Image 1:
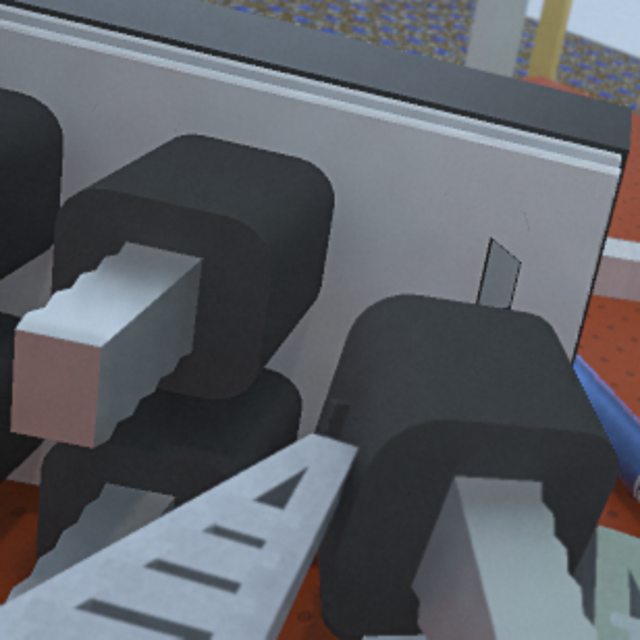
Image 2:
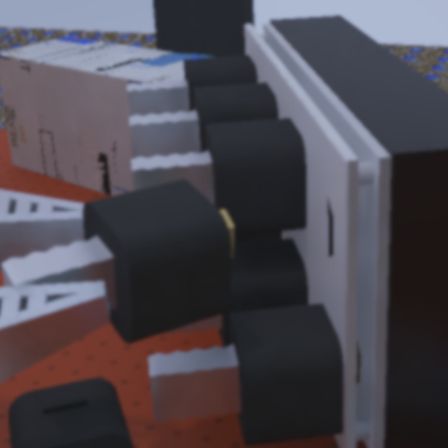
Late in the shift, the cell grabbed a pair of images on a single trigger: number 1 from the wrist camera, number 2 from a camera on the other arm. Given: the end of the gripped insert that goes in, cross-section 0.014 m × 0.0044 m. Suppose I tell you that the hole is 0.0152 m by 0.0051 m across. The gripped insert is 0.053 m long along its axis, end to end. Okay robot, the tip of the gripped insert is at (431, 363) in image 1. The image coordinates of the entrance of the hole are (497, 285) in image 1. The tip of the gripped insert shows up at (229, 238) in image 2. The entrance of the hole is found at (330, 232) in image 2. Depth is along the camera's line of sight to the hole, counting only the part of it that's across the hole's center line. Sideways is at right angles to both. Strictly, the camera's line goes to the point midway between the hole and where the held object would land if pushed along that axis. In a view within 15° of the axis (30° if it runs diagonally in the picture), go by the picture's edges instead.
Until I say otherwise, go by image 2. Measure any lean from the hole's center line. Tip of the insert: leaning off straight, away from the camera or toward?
Away

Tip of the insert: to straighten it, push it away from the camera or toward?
Toward

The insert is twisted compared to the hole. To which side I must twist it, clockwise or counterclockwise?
Counterclockwise

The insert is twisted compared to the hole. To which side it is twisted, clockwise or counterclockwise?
Clockwise

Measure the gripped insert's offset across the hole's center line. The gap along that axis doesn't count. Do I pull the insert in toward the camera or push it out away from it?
Pull it in toward the camera, 5.1 mm.

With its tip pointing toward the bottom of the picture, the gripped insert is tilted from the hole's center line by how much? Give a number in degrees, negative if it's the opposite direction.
-9

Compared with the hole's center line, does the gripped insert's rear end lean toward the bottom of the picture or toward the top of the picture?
Down

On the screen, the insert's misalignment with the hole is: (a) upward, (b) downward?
(a) upward
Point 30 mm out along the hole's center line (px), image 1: (460, 388)
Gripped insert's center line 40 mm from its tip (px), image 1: (493, 597)
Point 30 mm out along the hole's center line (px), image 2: (206, 244)
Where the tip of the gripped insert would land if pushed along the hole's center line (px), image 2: (326, 228)
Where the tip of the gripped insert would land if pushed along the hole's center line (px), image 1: (465, 285)

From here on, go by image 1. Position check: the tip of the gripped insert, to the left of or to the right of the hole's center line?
Left

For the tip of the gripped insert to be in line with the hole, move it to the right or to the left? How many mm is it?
Right, 4.8 mm
